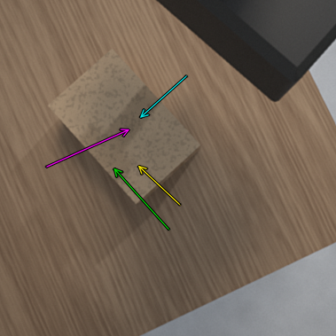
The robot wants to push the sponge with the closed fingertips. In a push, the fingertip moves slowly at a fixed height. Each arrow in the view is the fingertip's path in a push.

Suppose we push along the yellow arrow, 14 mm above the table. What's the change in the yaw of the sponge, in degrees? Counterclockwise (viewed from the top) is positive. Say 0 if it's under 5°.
-7
